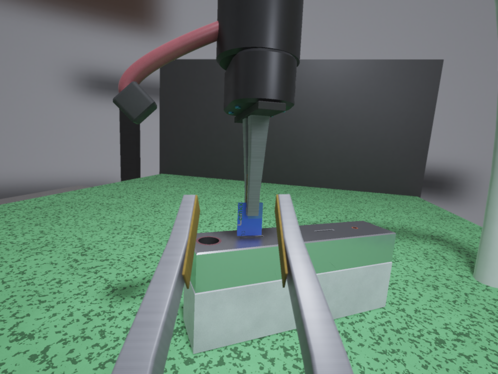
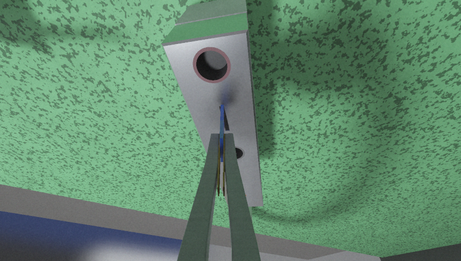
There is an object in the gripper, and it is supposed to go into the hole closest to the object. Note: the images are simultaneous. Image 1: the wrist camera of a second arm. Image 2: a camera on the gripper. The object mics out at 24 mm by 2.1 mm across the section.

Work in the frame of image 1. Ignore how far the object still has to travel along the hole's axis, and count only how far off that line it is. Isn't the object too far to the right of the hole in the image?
No
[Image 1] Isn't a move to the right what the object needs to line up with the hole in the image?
Yes
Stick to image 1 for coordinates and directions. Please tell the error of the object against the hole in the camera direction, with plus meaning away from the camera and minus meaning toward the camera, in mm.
-2.4 mm
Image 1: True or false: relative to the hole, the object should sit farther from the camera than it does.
True
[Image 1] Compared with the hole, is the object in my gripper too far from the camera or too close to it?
It's too close to the camera.
